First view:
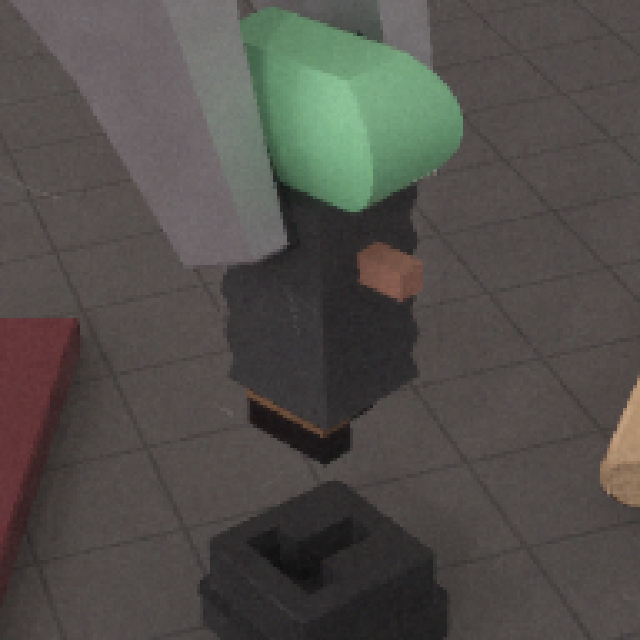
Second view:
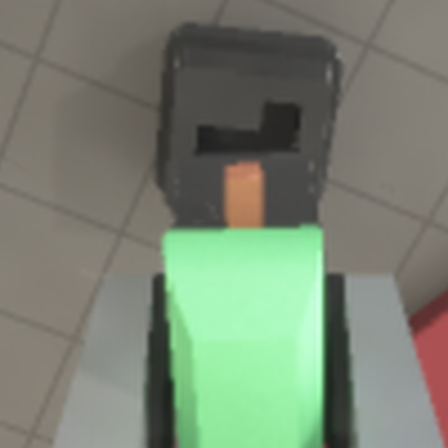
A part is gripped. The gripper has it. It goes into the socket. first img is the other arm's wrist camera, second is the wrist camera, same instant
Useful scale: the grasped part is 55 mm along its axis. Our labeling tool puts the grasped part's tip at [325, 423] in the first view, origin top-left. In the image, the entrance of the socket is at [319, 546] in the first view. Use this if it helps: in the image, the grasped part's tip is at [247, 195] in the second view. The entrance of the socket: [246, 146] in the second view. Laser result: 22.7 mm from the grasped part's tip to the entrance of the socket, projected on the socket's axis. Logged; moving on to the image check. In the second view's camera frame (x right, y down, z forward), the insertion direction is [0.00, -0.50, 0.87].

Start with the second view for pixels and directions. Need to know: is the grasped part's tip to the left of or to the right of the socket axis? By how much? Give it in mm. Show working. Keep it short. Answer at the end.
Tip at [247, 195], socket at [246, 146]
Gap along the axis ≈ 22.7 mm
Pushed straight in, it lands at [247, 132]
Its miss has a component of 0.7 px to the right
Scale that way ≈ 6.46 px/mm
Offset = 0.7 / 6.46 = 0.1 mm
=> right, 0.1 mm
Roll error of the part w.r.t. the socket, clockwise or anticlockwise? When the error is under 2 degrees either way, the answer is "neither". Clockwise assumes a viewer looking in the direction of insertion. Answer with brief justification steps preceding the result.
Across its tip, its midline runs from [197, 196] to [297, 193]
Matched to the socket, that would run from [197, 190] to [297, 200]
So it's rolled about 8° anticlockwise
=> anticlockwise
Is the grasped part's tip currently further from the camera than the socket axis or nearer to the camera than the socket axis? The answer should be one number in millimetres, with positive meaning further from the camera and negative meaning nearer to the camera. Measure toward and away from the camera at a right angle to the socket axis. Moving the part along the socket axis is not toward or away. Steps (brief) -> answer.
The second view: tip at [247, 195], socket at [246, 146]
The first view: tip at [325, 423], socket at [319, 546]
Let g be the gap along the axis, d the offset away from the second view's camera, and s the offset to the right in the second view
s ≈ 0.1 mm
In the second view it looks 6.6 mm out along the axis: 0.39 g + 0.92 d = 6.6
In the first view it looks 16.6 mm out along the axis: 0.78 g + 0.47 d - 0.41 s = 16.6
Solving: g = 22.8 mm, d = -2.5 mm
=> -2.5
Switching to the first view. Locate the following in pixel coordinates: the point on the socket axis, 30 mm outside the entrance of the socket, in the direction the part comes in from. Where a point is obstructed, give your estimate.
[311, 371]
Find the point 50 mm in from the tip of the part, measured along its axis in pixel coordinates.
[309, 81]
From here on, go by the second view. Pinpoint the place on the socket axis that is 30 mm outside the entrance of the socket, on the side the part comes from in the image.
[246, 235]
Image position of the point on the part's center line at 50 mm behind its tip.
[248, 407]
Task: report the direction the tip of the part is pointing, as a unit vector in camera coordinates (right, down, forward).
[0.00, -0.50, 0.87]
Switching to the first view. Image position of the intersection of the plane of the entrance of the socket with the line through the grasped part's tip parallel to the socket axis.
[331, 553]
